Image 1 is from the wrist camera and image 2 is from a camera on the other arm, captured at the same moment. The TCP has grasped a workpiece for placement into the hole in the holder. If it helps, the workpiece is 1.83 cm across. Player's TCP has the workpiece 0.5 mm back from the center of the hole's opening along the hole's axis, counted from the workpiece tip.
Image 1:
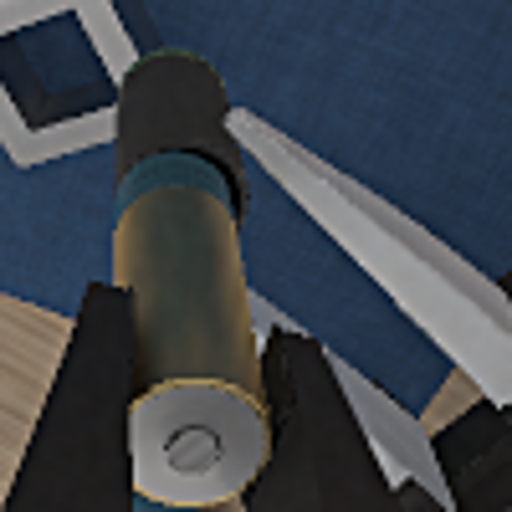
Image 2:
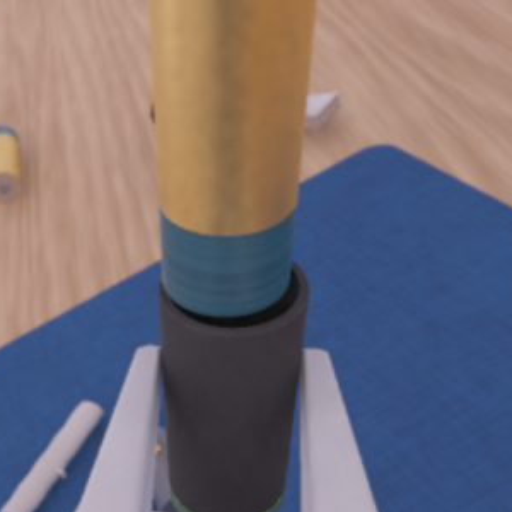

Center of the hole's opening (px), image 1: (182, 201)
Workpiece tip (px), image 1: (173, 203)
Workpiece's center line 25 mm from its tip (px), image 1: (179, 277)
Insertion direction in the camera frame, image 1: [0.02, -0.54, 0.84]
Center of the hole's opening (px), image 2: (233, 285)
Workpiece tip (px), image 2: (225, 278)
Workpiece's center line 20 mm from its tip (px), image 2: (228, 149)
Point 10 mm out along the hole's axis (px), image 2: (235, 225)
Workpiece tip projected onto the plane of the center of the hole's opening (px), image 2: (225, 280)
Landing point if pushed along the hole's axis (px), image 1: (172, 202)
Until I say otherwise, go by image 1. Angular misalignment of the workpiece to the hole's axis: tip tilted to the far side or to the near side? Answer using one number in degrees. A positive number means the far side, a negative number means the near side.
0
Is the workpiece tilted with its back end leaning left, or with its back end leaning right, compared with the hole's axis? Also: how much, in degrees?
0°
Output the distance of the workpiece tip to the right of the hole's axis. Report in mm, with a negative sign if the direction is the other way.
-1.5
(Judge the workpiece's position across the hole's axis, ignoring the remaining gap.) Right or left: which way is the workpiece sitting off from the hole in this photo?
left
